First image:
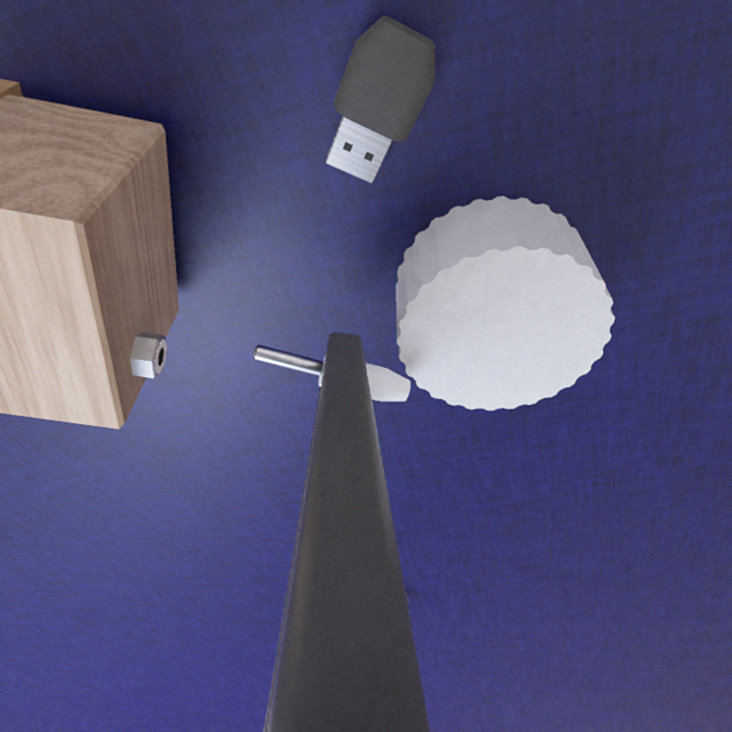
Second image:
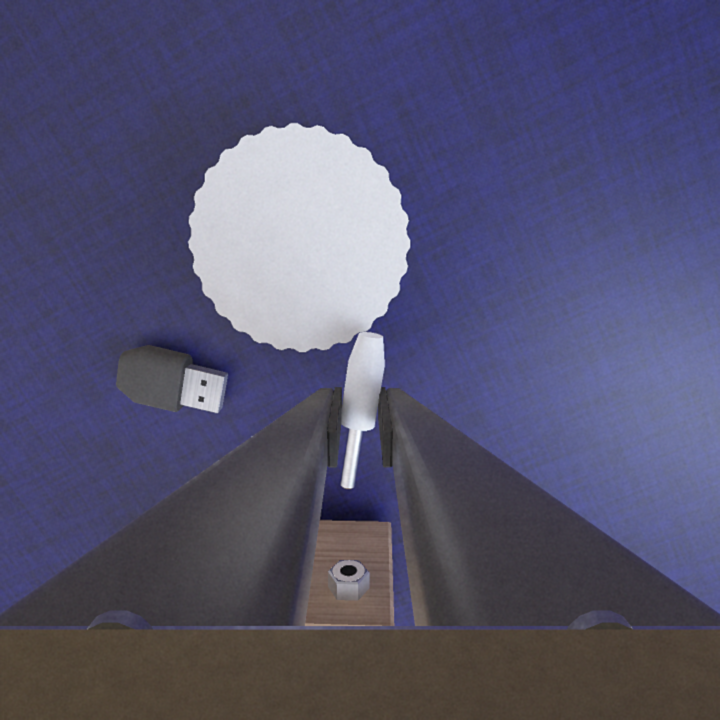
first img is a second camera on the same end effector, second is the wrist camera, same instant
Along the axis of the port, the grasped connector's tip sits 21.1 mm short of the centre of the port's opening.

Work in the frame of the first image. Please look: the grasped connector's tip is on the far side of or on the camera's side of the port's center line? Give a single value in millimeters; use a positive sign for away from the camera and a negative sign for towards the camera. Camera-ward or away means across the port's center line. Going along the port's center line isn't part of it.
4

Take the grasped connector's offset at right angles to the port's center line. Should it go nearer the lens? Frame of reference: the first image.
Yes

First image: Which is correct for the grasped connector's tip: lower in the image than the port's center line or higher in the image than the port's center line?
higher

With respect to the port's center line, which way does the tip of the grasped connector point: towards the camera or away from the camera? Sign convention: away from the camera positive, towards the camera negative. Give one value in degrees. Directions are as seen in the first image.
-6

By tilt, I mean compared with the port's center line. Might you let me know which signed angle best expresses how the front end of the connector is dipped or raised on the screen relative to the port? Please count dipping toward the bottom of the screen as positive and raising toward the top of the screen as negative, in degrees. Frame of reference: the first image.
-6°

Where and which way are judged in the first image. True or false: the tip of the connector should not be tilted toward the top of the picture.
True

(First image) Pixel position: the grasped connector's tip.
(254, 351)

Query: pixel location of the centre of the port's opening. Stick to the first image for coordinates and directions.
(160, 356)

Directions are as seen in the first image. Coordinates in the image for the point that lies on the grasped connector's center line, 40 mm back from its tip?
(402, 389)

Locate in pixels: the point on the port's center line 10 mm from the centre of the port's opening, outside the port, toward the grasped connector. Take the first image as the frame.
(203, 363)

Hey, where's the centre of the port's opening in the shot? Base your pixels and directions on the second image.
(348, 570)

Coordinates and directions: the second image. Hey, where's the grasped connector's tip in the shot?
(347, 486)

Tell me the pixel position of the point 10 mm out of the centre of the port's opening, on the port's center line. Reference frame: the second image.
(348, 537)

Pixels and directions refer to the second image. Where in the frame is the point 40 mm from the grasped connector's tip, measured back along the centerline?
(370, 339)

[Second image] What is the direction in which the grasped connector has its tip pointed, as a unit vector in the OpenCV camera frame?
[-0.15, 0.95, 0.26]

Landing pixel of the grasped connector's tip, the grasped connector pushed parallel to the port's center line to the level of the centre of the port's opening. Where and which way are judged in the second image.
(347, 555)

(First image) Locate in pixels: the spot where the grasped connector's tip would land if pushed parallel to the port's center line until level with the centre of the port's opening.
(168, 338)

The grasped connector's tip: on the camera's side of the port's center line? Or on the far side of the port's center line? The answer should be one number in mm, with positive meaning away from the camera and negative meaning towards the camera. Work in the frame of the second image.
6

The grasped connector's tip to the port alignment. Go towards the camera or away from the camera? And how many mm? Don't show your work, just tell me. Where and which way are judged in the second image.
towards, 6 mm
